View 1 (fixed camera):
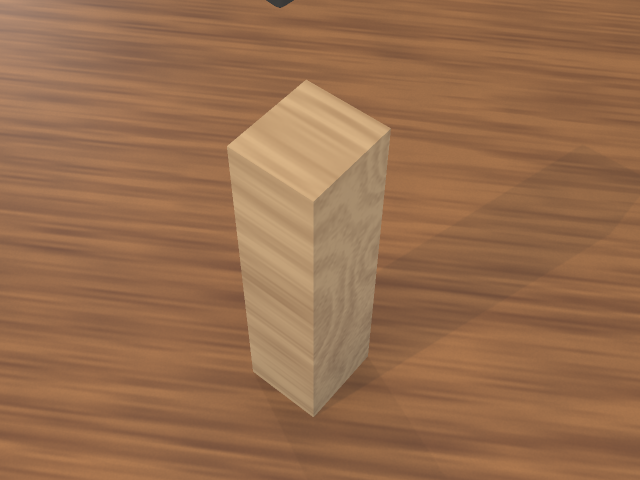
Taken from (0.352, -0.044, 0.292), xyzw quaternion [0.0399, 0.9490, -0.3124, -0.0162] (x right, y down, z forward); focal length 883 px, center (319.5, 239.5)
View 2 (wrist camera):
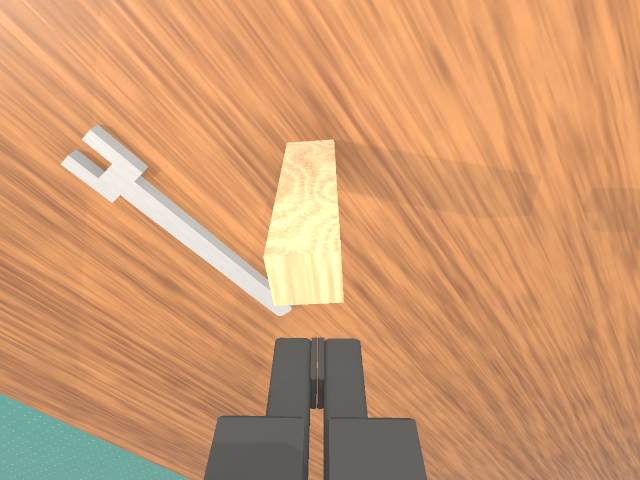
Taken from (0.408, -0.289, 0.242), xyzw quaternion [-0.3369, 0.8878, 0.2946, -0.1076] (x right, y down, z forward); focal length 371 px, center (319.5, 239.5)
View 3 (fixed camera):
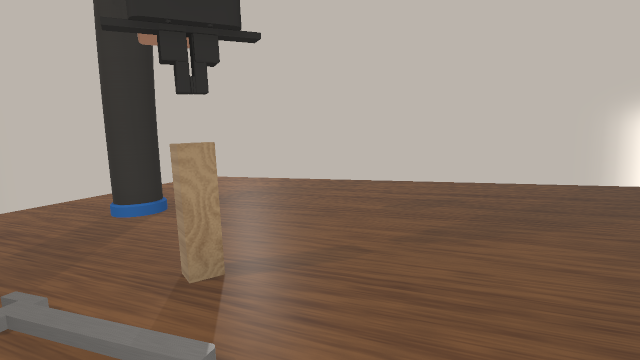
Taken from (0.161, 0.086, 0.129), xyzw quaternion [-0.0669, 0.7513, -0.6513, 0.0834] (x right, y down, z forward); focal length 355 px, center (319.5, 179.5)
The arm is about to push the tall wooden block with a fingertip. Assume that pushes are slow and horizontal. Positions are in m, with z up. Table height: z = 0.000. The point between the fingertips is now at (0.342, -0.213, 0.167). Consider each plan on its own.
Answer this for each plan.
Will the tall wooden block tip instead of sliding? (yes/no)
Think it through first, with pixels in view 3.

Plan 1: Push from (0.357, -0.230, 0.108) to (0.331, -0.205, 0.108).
Center of mass: (197, 210)
Path: (194, 157) to (204, 159)
The push is 0.108 m up, and the edge of the base is 0.016 m past the center of mass.
Tipping takes table friction over about 0.1, and most tables have more.
Answer: yes

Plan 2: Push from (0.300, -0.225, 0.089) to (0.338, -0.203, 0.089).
Center of mass: (197, 210)
Path: (246, 176) to (197, 180)
The push is 0.089 m up, and the edge of the base is 0.017 m past the center of mass.
Tipping takes table friction over about 0.2, and most tables have more.
Answer: yes
